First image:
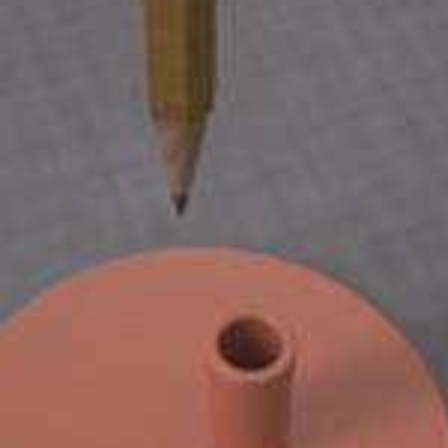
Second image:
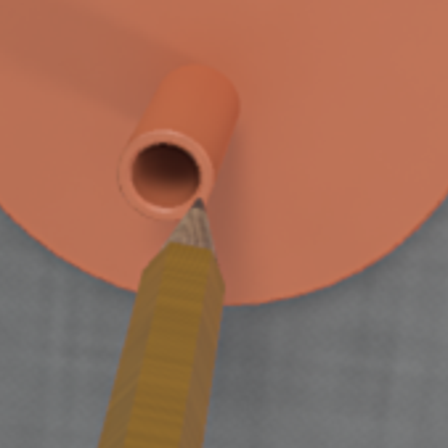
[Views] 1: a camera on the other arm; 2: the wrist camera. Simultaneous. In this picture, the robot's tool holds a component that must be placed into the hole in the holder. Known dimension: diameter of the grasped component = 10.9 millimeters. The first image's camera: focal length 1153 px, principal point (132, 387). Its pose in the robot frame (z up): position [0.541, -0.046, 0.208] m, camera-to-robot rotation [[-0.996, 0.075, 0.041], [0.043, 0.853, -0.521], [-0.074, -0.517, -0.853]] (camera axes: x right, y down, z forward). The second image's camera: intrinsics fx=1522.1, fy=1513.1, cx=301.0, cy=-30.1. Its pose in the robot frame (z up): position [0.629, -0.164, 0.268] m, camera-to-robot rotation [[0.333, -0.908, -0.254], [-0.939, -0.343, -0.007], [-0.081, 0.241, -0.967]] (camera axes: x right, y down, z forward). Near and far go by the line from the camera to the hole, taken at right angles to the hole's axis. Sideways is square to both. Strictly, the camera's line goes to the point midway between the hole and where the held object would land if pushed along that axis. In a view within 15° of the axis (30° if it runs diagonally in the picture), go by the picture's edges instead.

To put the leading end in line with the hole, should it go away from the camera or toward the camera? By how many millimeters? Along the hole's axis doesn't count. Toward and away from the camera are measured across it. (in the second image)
away, 11.0 mm
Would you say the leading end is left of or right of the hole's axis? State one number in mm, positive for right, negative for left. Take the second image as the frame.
+6.3
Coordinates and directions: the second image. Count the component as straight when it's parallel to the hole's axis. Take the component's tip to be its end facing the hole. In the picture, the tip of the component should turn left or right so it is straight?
right
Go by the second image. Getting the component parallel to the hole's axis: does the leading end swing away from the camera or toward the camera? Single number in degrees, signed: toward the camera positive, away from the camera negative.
-1
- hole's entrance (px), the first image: (250, 342)
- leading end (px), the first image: (181, 213)
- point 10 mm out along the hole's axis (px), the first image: (251, 309)
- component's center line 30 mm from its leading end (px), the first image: (178, 59)
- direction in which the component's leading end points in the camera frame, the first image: [0.05, 0.58, 0.81]
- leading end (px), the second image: (199, 201)
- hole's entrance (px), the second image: (164, 177)
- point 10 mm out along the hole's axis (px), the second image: (153, 200)
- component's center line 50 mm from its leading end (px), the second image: (160, 396)
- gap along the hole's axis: 28.1 mm
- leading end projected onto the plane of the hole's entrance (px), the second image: (225, 133)
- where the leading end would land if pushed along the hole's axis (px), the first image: (187, 315)
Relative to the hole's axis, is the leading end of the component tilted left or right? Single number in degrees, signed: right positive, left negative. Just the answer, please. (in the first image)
-1
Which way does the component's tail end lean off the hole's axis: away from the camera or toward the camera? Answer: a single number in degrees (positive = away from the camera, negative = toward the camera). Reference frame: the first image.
+4
